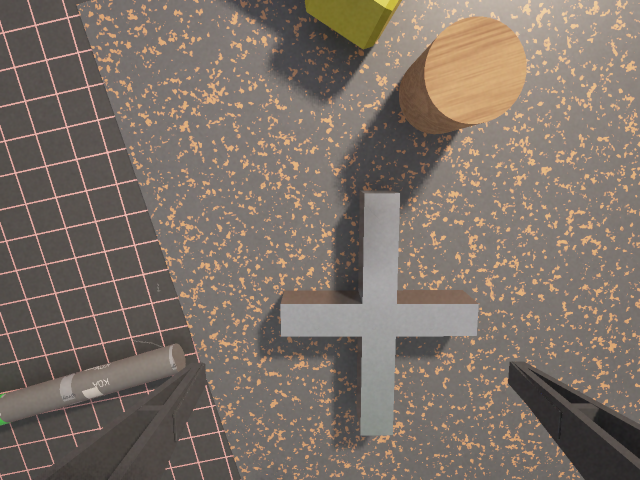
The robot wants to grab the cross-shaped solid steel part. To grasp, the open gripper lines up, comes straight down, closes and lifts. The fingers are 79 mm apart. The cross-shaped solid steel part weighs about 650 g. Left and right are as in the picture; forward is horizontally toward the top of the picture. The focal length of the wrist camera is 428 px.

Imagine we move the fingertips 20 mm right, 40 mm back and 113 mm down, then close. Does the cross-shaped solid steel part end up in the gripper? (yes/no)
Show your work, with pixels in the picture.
Open fingertips: (301, 343) and (448, 342)
Their height above the table: 10 mm
Way in: clear.
The fingers overlap it by 14 mm from their tips.
Width at the pads: 16 mm
Once gripped, the pads press on it head-on.
Weight: about 650 g
Center of mass: (376, 312), 18 mm horizontally from the middle of where it's gripped
The pads can hold that.
Answer: yes

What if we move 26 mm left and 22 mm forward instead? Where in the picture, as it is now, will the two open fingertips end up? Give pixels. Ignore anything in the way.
(99, 291) and (413, 290)

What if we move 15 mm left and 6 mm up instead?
(138, 385) and (458, 383)

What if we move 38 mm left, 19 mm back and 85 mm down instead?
(172, 323) and (343, 323)
